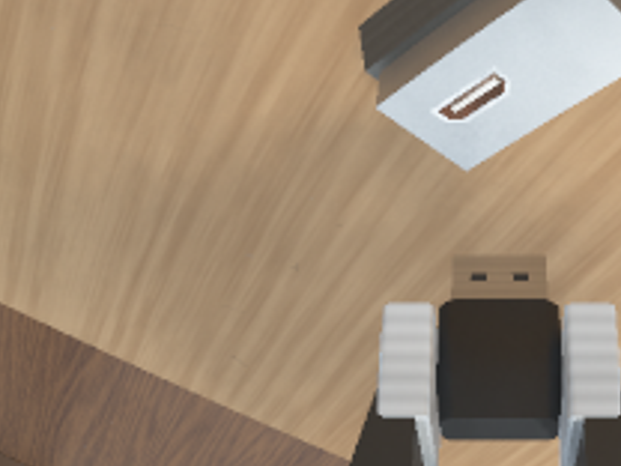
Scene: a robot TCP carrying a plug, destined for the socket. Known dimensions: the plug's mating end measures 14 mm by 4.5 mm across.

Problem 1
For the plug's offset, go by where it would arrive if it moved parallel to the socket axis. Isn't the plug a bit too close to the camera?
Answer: Yes

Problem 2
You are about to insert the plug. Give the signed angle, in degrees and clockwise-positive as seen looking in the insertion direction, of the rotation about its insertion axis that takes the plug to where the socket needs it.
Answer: -42°

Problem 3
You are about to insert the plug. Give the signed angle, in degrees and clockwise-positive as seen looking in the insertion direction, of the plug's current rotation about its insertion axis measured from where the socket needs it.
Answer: +42°

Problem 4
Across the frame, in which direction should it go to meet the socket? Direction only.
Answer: left

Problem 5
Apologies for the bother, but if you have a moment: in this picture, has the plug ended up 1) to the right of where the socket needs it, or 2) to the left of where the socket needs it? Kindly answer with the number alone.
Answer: 1

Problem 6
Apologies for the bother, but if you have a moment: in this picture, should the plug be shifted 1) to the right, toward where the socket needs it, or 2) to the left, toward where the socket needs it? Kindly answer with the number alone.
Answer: 2
